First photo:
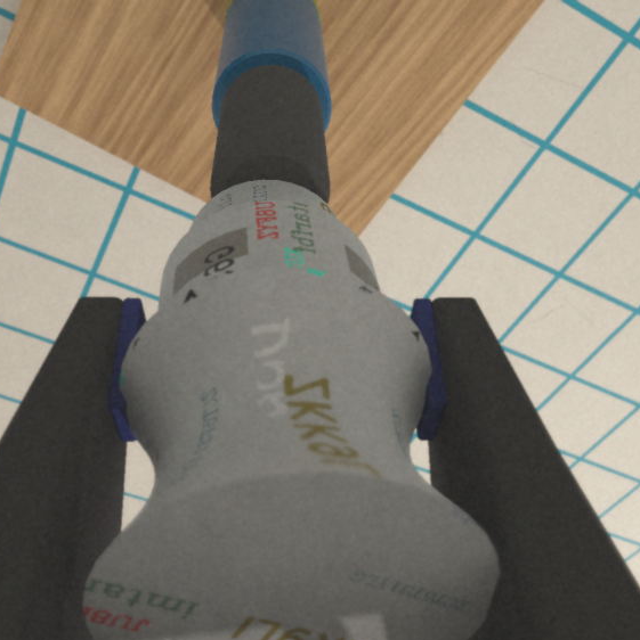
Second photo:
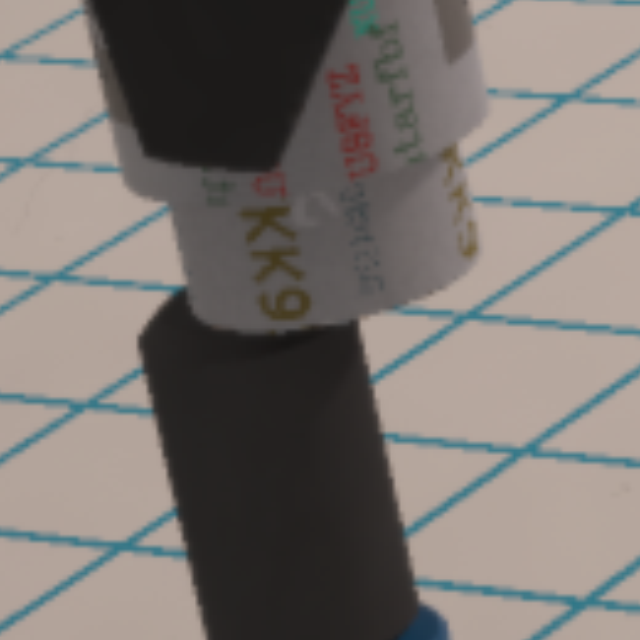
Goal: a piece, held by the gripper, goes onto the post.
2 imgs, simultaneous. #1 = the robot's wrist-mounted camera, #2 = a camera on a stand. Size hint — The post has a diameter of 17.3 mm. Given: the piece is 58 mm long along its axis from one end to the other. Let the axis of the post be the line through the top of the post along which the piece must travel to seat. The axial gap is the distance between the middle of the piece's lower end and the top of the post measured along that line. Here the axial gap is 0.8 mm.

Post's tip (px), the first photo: (270, 197)
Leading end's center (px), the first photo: (265, 249)
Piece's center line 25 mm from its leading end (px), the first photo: (274, 359)
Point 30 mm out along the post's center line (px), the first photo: (267, 332)
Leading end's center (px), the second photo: (337, 280)
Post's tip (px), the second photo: (240, 298)
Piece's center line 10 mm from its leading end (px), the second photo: (311, 161)
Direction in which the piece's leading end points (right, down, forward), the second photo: [0.16, 0.94, 0.32]
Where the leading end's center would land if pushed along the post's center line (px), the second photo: (339, 289)
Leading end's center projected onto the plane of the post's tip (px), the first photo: (265, 246)

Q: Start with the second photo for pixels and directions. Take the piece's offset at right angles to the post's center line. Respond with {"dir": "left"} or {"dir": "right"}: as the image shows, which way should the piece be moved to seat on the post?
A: {"dir": "left"}

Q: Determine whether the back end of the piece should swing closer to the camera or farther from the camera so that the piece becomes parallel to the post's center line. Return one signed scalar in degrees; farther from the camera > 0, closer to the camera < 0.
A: -3

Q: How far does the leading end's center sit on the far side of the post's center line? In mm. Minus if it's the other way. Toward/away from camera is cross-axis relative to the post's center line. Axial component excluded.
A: -3.0

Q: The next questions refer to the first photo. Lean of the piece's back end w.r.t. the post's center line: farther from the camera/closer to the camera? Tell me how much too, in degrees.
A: 1° closer

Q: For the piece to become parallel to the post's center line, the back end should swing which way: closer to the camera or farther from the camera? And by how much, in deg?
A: 1° farther

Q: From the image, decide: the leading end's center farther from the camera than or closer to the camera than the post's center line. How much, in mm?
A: 8.3 mm farther

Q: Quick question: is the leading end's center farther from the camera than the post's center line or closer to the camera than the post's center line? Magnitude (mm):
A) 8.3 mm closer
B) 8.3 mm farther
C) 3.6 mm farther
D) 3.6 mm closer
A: B
